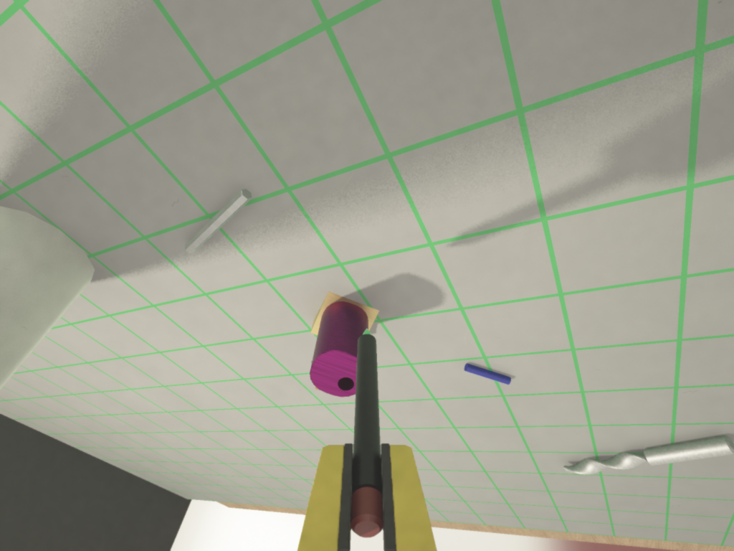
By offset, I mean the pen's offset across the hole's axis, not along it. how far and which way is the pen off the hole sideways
9 mm right
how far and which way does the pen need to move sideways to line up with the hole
9 mm left
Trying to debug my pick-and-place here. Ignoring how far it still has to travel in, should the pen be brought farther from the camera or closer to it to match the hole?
Farther
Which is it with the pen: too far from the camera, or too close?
Too close to the camera, 40 mm.
